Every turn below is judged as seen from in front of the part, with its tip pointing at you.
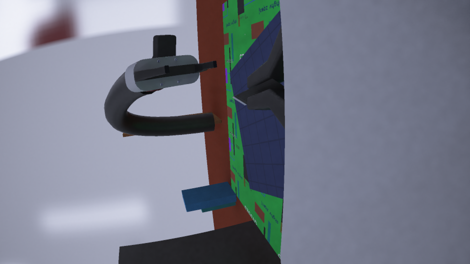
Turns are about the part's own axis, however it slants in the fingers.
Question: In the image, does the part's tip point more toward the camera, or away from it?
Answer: Away
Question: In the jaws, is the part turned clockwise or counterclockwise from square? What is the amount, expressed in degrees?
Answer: Counterclockwise, 29°
